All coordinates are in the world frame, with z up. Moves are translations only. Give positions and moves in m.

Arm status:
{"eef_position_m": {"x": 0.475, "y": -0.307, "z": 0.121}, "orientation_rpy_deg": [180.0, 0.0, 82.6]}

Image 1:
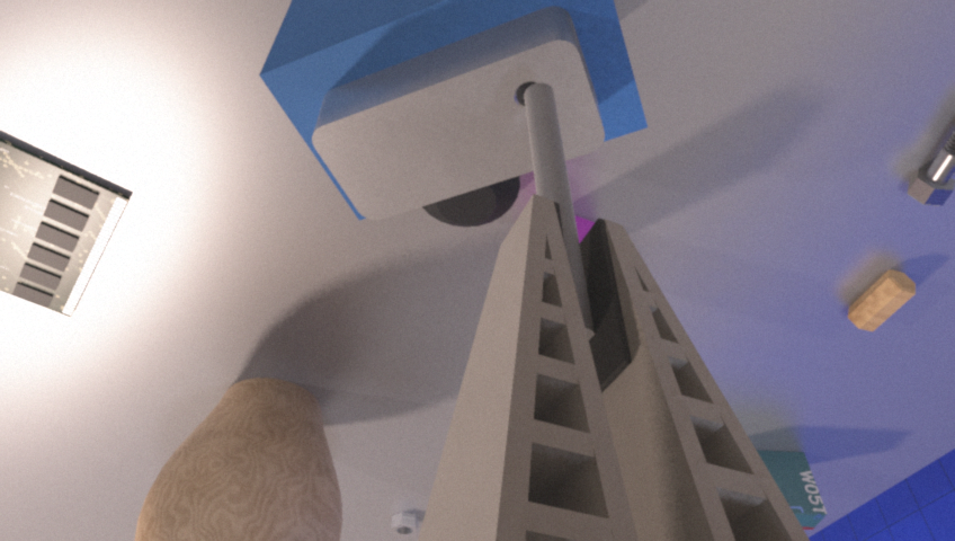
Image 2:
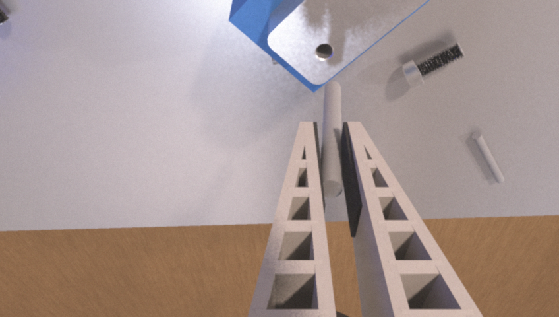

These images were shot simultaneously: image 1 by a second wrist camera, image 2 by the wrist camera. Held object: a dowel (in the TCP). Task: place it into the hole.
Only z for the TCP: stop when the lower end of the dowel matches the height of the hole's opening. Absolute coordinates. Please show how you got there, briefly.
Now at {"x": 0.475, "y": -0.307, "z": 0.121}
Move by {"x": 0.000, "y": 0.000, "z": -0.013}
x: 0.475 + 0.000 = 0.475
y: -0.307 + 0.000 = -0.307
z: 0.121 - 0.013 = 0.108
=> {"x": 0.475, "y": -0.307, "z": 0.108}
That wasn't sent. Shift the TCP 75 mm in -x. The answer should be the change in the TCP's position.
{"x": -0.075, "y": 0.000, "z": 0.000}
